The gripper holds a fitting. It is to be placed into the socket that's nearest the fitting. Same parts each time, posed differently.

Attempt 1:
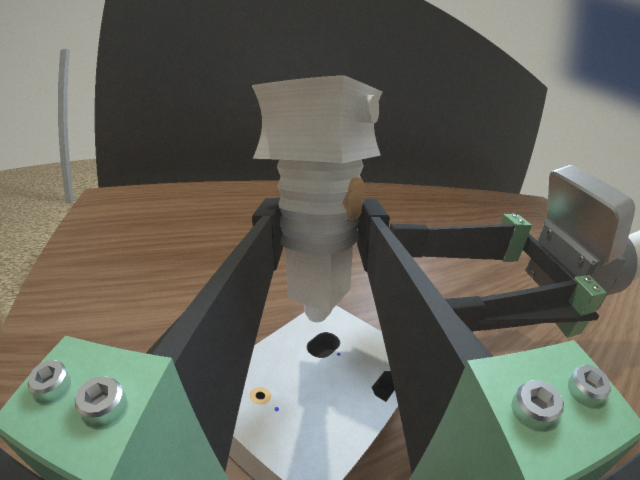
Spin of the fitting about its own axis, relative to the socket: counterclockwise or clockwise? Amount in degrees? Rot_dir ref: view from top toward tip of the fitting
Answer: counterclockwise, 9°
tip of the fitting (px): [319, 314]
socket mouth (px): [323, 344]

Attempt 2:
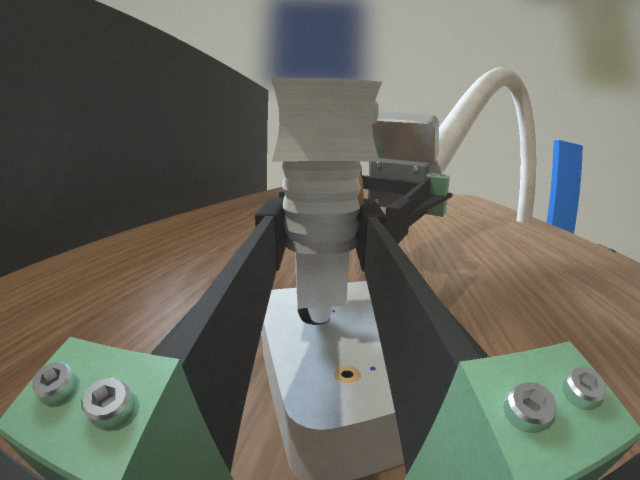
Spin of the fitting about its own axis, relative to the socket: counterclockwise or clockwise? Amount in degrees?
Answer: clockwise, 10°
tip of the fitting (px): [319, 314]
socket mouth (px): [313, 313]

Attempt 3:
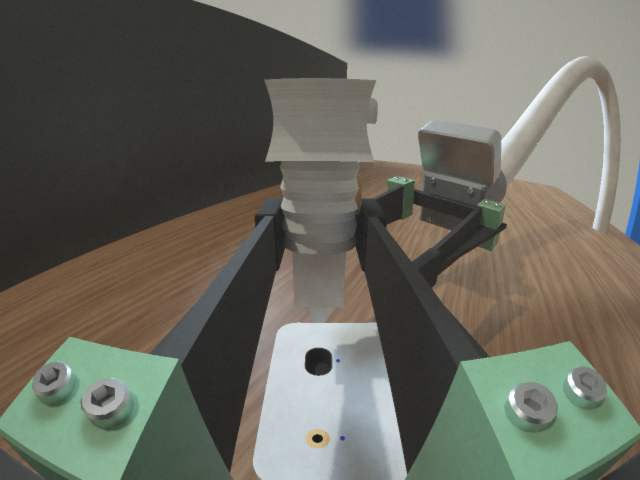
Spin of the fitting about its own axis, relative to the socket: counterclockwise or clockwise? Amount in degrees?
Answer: 0°
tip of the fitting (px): [318, 314]
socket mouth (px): [318, 360]

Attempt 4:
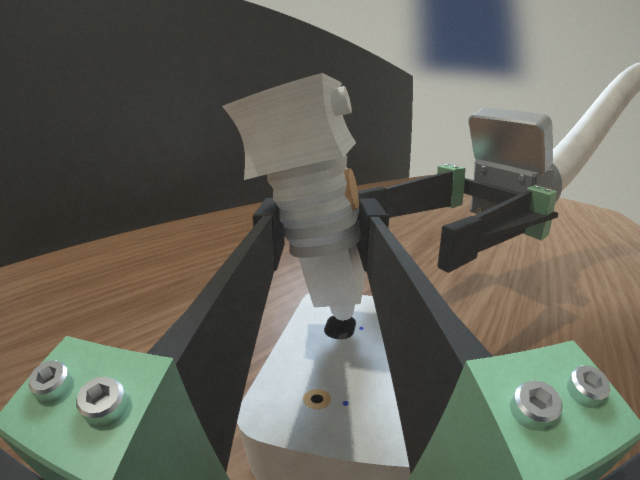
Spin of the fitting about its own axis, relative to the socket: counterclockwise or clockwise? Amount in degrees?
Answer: 0°
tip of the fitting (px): [345, 310]
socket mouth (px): [340, 326]
